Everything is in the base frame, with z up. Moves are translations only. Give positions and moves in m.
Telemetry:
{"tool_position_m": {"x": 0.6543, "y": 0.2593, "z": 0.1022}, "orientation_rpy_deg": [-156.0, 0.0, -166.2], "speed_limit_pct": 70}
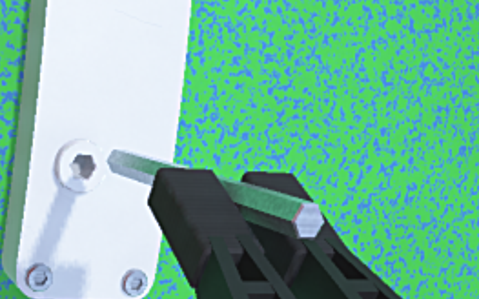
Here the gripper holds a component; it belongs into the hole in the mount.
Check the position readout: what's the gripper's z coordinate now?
0.1022 m

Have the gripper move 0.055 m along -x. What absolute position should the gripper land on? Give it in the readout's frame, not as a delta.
{"x": 0.5993, "y": 0.2593, "z": 0.1022}
